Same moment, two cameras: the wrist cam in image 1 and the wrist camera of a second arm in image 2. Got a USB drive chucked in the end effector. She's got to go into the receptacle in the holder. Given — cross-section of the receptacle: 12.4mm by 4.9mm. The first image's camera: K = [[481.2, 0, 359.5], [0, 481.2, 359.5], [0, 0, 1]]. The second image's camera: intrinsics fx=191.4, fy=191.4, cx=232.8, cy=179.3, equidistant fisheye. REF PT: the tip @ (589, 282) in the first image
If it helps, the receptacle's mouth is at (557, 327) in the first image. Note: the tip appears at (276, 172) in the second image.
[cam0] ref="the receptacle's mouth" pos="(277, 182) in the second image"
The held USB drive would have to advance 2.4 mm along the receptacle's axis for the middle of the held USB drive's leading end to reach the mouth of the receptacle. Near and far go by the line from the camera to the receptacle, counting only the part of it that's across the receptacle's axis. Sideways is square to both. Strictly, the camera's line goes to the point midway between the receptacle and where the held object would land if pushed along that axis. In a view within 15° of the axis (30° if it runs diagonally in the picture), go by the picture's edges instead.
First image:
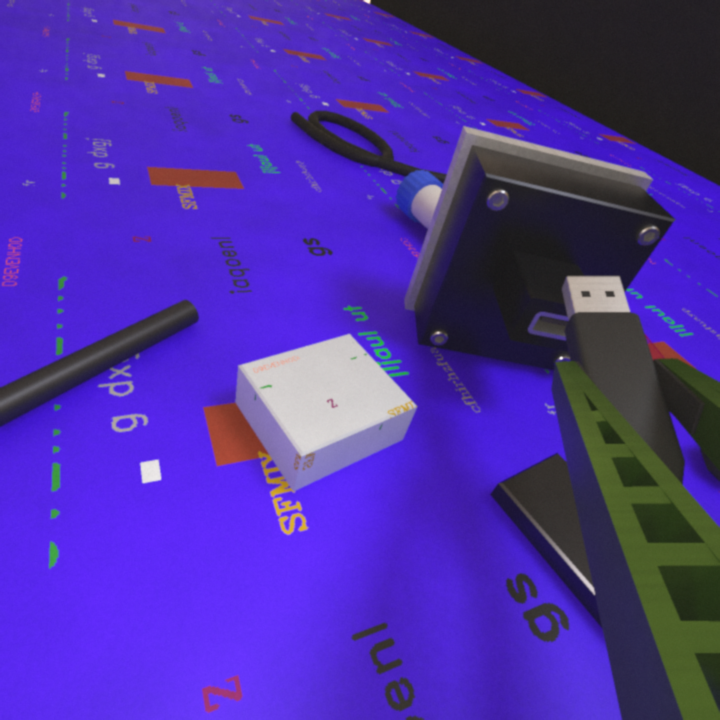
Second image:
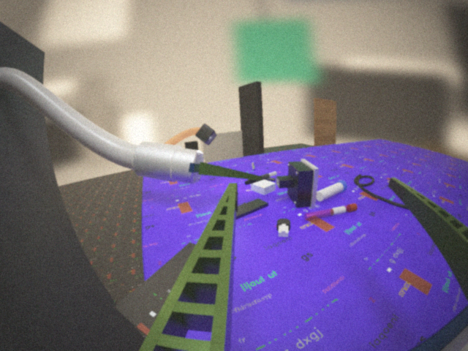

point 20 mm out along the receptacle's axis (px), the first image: (582, 379)
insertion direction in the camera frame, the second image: [1.00, -0.06, -0.01]
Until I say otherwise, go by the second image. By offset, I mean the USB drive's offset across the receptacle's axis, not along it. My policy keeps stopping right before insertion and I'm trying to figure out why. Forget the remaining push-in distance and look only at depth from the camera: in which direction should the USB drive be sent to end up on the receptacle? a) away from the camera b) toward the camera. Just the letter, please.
a
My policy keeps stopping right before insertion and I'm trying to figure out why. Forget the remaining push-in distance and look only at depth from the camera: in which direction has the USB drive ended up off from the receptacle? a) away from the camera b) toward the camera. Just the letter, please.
b
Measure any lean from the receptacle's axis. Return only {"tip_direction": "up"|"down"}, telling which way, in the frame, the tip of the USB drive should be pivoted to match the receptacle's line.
{"tip_direction": "down"}
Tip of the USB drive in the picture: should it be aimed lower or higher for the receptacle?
lower
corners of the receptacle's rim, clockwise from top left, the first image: (540, 315), (584, 324), (574, 338), (531, 329)
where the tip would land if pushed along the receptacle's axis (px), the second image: (277, 172)
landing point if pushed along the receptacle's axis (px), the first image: (586, 277)
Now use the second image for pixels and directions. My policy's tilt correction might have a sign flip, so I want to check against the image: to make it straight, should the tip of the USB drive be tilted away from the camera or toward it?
The tip should be tilted away from the camera.
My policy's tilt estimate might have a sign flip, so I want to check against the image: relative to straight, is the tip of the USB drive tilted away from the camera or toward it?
The tip is tilted toward the camera.
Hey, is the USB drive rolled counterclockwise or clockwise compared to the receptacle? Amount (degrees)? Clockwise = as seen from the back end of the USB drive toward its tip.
counterclockwise, 16.2°
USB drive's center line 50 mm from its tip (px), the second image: (245, 182)
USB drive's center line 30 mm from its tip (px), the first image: (618, 391)
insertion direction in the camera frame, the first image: [0.03, -0.66, 0.75]
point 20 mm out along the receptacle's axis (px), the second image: (265, 183)
